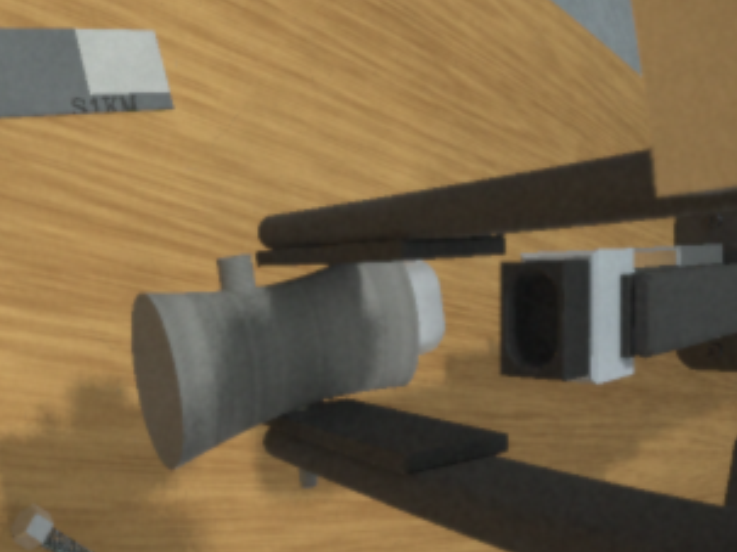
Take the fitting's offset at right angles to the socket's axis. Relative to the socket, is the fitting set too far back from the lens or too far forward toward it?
Too far back from the lens, 7.9 mm.
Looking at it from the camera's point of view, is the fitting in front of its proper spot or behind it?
behind
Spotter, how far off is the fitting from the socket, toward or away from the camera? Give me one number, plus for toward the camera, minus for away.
-7.9 mm
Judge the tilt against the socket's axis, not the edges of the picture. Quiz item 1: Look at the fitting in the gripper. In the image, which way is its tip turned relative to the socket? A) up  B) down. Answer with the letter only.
A
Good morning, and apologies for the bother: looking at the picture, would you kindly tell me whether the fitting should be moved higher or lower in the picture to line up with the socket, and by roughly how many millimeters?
Lower, by 4.6 mm
